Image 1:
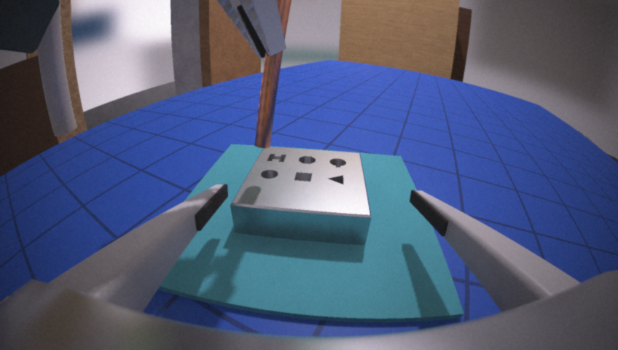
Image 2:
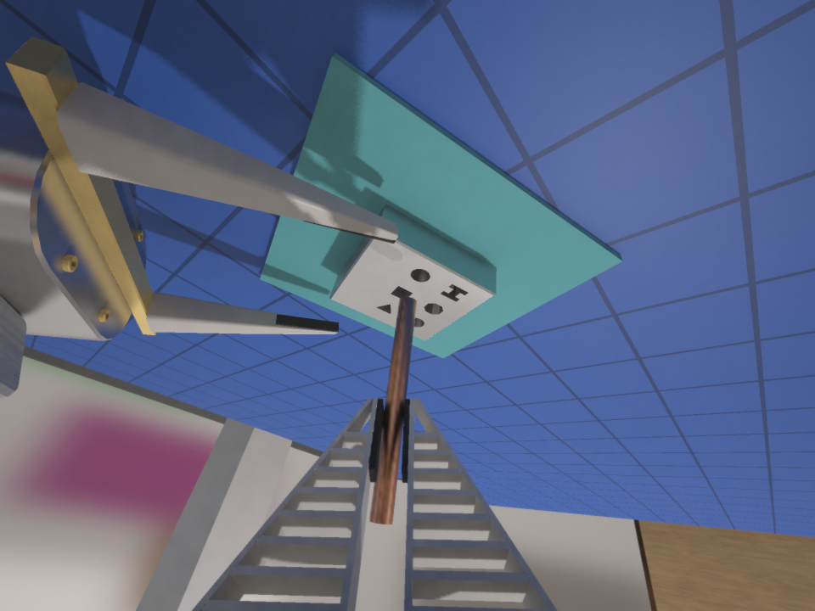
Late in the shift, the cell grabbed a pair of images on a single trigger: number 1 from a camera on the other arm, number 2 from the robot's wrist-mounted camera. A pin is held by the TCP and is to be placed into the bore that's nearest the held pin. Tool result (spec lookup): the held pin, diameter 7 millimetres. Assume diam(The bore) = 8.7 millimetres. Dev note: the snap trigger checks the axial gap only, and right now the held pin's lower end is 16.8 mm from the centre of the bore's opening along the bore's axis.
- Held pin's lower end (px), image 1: [262, 145]
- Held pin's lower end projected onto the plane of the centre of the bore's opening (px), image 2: [414, 269]
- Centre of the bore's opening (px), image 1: [269, 174]
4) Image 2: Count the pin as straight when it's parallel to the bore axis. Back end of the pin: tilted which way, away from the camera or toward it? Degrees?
Away from the camera, 9°
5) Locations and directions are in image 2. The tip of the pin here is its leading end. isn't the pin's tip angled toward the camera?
yes
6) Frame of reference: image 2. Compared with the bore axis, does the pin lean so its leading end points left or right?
Left
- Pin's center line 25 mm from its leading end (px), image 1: [268, 89]
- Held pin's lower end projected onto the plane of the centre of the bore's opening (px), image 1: [264, 178]
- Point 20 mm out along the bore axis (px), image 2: [413, 313]
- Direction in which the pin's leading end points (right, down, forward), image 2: [0.11, -0.89, 0.44]
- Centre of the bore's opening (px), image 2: [420, 275]
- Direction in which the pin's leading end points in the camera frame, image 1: [-0.16, 0.91, 0.39]
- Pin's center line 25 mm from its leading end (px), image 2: [400, 362]
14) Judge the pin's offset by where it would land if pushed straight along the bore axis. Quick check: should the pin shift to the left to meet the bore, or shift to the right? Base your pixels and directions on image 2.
It should shift to the right.
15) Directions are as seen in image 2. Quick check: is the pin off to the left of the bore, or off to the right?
It's off to the left.
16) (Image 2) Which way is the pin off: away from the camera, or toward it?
toward
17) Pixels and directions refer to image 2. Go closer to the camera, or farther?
Farther.
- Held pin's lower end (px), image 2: [407, 301]
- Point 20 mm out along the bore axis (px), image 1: [267, 135]
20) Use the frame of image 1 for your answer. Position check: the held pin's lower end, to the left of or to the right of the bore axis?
Left
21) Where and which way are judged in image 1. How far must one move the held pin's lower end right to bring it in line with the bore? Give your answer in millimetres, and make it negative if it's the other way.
2.7
